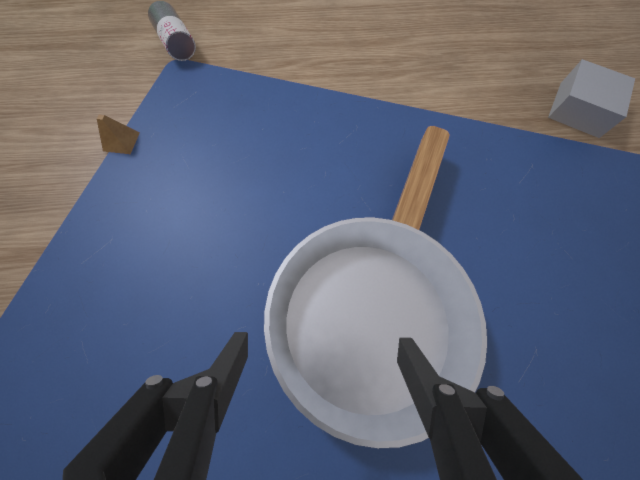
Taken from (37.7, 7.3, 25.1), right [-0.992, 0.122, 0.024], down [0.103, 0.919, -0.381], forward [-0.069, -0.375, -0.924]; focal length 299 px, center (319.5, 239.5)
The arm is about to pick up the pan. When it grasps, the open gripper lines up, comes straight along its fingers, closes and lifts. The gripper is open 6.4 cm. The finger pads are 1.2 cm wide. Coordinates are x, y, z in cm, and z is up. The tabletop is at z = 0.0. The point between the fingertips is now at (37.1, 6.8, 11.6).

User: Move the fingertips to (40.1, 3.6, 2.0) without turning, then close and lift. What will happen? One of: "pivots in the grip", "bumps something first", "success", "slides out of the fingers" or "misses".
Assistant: pivots in the grip

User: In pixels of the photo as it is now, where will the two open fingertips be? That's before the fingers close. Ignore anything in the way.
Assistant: (233, 313) and (317, 316)

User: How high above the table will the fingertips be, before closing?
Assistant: 2.0 cm
